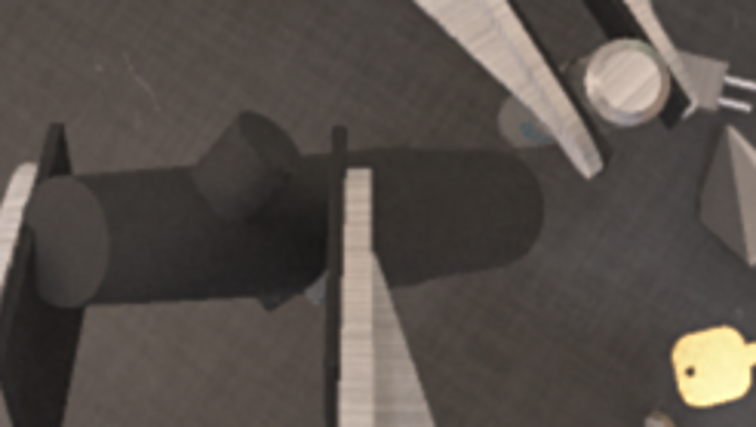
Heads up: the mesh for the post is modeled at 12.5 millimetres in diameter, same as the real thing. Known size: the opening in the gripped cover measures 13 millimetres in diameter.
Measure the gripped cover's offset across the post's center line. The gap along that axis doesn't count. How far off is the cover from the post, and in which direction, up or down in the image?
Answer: 17.9 mm down

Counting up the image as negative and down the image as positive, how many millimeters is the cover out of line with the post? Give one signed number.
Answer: +17.9 mm

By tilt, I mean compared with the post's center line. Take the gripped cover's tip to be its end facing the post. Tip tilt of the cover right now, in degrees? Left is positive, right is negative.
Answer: -33°

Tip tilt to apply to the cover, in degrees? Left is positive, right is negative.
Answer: +33°

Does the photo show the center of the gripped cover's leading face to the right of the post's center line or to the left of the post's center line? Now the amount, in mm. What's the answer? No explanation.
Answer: 20.6 mm left

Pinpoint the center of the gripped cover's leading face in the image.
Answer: (491, 208)

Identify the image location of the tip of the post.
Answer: (630, 81)

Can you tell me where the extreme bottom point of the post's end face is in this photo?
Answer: (631, 111)

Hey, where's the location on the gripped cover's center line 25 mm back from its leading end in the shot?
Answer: (396, 217)

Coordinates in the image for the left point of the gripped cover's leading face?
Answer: (439, 207)

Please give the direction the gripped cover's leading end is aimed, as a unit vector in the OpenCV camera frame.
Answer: [0.55, 0.06, 0.83]

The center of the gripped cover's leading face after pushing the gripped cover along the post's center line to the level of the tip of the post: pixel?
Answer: (488, 207)
